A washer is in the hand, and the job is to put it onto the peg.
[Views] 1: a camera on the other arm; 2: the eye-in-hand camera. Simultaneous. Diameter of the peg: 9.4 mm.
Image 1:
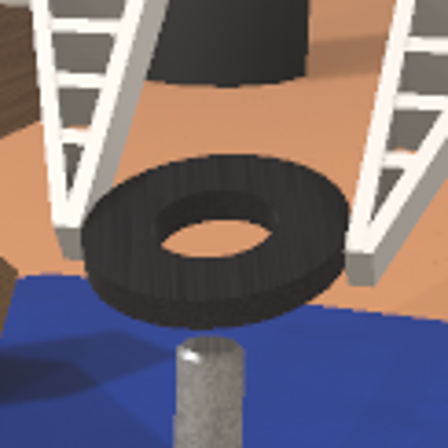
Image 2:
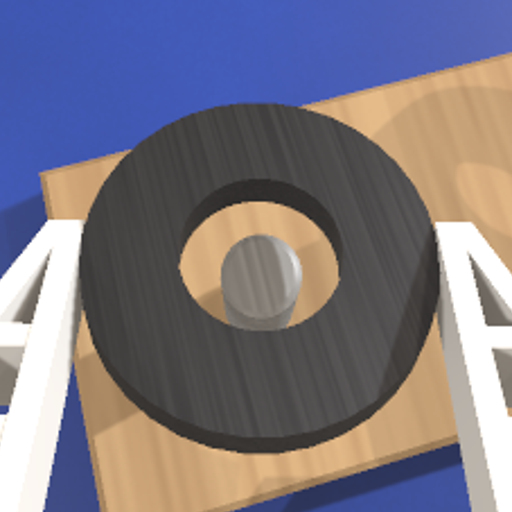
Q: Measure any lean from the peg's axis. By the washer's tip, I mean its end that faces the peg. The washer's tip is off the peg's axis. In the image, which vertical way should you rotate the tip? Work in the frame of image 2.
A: Up
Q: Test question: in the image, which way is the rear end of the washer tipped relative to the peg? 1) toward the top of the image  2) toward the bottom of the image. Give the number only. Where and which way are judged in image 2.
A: 1
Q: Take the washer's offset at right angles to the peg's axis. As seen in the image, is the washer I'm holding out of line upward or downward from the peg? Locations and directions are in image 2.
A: downward
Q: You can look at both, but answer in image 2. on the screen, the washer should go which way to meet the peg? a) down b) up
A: b
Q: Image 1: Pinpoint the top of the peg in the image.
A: x=210, y=344
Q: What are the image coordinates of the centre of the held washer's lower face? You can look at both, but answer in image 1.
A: x=217, y=253
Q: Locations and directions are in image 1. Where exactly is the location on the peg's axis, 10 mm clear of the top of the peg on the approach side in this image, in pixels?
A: x=211, y=273
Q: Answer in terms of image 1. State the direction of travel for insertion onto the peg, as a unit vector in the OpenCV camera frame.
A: [0.00, 0.89, 0.46]
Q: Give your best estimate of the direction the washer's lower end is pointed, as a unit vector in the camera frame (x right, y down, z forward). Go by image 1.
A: [0.11, 0.72, 0.69]
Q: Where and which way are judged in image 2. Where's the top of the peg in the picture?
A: x=261, y=274
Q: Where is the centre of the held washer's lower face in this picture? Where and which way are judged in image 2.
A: x=259, y=272
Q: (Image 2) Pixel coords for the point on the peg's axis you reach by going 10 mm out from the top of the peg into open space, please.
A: x=262, y=258
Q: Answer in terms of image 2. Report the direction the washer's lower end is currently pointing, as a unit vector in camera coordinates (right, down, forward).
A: [-0.05, 0.66, 0.75]
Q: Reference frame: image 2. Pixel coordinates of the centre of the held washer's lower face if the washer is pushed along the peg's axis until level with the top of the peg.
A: x=258, y=290
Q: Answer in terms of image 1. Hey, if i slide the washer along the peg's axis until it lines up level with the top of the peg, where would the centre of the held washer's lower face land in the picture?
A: x=215, y=341
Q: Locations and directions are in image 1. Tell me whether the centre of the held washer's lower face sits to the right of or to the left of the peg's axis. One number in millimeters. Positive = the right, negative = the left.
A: +0.8
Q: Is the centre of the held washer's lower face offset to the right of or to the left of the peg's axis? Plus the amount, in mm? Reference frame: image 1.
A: 0.8 mm right
